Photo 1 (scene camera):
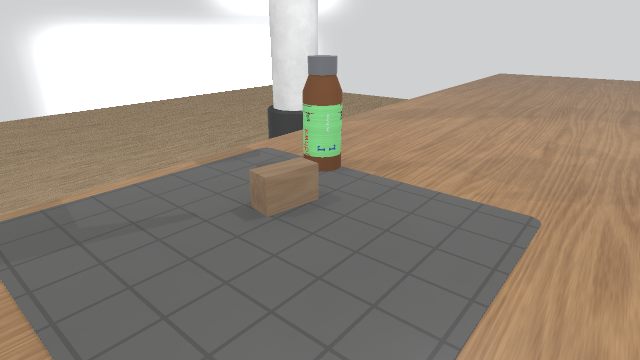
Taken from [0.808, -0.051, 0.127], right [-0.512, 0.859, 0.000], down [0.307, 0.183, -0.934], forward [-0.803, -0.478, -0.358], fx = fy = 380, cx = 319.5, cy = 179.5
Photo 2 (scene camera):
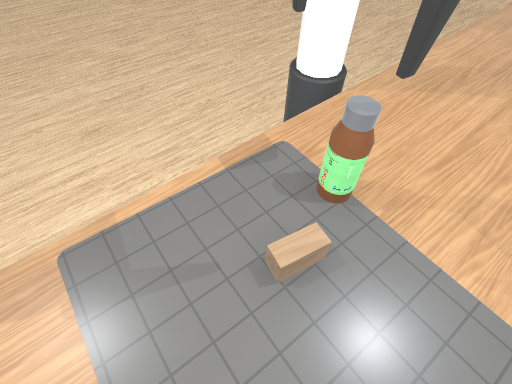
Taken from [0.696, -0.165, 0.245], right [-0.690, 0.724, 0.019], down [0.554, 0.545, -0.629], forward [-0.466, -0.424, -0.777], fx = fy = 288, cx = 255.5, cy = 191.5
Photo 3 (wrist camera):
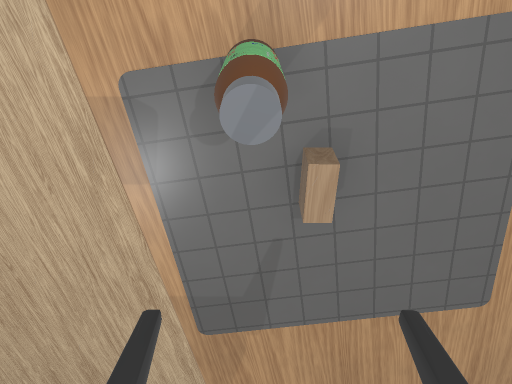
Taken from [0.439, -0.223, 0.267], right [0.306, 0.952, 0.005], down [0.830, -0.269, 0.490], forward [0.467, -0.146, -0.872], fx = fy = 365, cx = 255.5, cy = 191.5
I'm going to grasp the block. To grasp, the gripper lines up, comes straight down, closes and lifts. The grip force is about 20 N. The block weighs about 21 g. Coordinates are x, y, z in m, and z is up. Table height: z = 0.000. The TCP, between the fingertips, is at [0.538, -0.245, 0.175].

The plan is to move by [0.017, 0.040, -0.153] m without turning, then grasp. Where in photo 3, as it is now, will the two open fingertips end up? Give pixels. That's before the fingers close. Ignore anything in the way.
[268, 154] and [385, 154]

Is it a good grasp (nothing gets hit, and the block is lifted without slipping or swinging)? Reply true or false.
false
